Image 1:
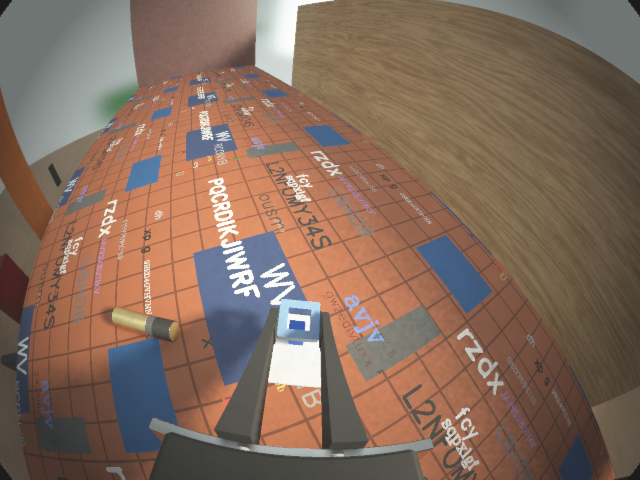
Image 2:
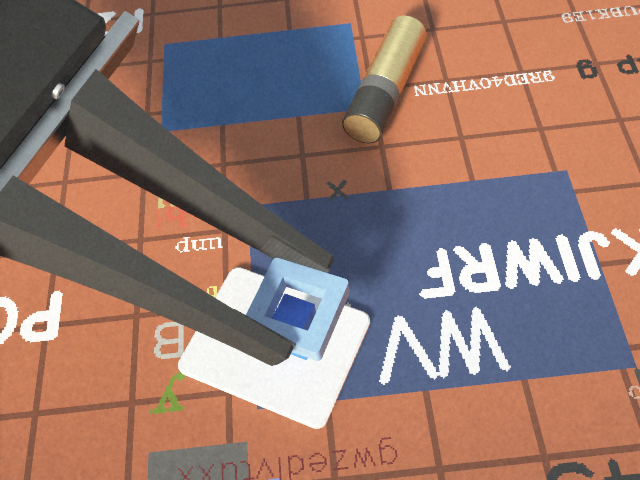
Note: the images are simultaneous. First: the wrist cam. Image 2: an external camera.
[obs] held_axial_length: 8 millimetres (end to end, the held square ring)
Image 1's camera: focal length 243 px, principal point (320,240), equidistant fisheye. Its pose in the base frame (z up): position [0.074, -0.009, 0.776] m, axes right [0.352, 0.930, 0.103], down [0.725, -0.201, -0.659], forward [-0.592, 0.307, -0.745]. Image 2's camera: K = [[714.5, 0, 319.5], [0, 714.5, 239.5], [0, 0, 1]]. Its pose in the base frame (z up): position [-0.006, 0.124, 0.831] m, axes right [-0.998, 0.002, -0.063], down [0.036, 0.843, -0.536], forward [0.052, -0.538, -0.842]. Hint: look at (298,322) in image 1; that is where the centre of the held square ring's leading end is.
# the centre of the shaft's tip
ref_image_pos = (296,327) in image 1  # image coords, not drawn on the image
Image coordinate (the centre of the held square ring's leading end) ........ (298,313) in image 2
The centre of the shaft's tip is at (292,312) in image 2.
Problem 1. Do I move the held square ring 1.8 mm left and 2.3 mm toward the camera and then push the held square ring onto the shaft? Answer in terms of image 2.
Not yet. That move goes the wrong way. Tilt the held square ring's rear end 2° right, pivoting on its leading end. Move the held square ring 1.8 mm left and 2.3 mm away from the camera. Then push it straight on.
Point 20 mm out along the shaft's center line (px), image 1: (297,316)
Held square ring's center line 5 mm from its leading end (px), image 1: (299,320)
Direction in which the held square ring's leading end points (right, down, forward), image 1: [-0.13, 0.64, 0.76]
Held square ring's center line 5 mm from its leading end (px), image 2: (296,306)
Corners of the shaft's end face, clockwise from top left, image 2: (284,293), (314,304), (300,332), (270,320)
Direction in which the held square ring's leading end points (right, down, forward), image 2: [0.10, 0.52, 0.85]
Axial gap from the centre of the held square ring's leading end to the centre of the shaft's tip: 3.1 mm
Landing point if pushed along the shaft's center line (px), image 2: (299,317)
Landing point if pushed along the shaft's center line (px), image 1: (298,324)
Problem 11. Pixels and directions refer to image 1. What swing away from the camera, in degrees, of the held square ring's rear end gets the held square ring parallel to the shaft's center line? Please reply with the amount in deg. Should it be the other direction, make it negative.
2
